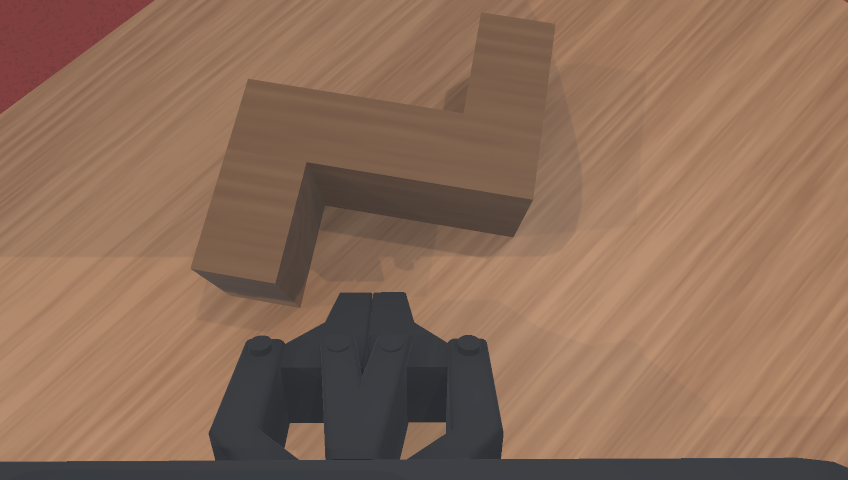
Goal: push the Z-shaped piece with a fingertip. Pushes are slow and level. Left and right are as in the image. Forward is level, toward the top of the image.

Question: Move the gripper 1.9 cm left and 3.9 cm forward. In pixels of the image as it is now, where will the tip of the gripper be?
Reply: (303, 165)

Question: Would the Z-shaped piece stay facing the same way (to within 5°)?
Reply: No.

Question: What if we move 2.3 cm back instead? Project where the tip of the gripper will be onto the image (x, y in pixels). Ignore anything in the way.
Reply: (371, 419)

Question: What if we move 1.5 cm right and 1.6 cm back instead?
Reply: (437, 390)

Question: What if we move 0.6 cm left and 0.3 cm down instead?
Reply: (350, 320)

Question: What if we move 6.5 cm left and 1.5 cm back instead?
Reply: (80, 385)

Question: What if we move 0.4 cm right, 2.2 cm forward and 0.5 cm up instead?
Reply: (391, 224)
